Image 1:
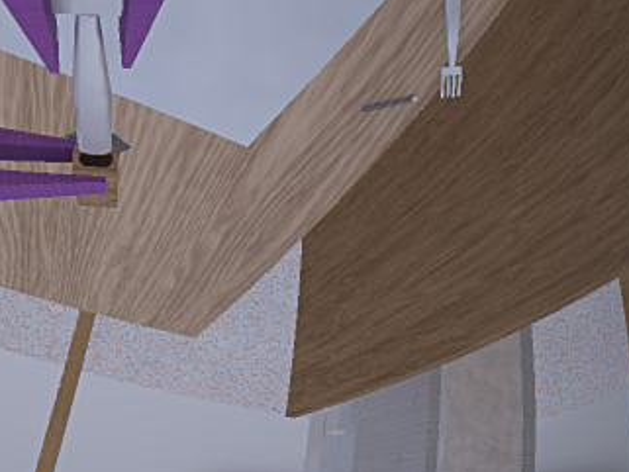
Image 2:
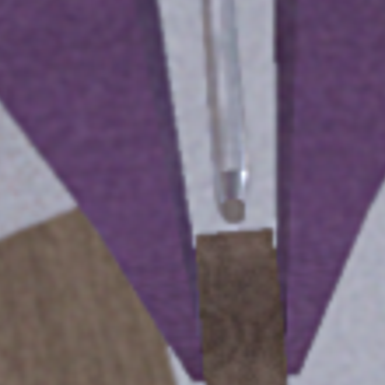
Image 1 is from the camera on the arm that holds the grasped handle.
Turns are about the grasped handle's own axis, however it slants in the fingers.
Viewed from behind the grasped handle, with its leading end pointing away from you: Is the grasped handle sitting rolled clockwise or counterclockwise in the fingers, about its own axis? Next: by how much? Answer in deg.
clockwise, 7 degrees

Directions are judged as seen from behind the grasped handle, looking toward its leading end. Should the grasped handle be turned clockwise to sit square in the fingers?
no
